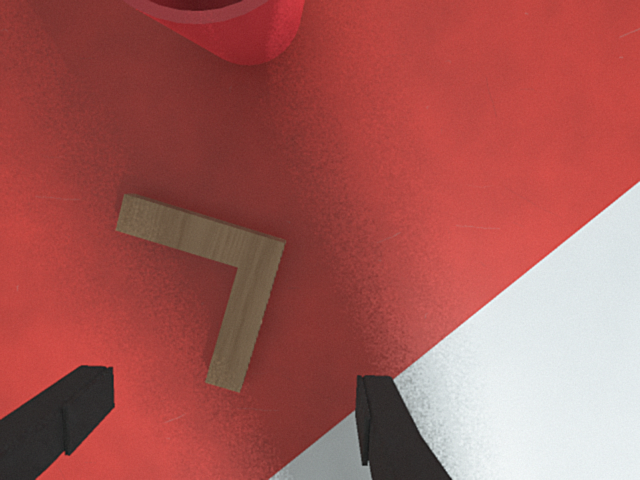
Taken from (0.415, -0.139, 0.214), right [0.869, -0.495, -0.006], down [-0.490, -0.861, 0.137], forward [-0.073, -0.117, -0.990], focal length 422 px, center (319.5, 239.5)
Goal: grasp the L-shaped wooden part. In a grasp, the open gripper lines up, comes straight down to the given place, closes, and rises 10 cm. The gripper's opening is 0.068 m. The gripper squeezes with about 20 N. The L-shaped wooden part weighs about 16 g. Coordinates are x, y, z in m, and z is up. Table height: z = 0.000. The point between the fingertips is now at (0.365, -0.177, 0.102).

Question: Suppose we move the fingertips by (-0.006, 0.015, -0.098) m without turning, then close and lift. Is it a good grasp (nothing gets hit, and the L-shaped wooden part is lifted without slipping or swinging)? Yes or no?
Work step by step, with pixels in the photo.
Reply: Open fingertips: (182, 274) and (315, 279)
Their height above the table: 0.004 m
Way in: clear.
The fingers overlap it by 0.006 m from their tips.
Width at the pads: 0.022 m
Once gripped, the pads press on it about 5° from head-on.
Weight: about 16 g
Center of mass: (219, 276), 0.018 m horizontally from the middle of where it's gripped
The pads can hold that.
Answer: Yes
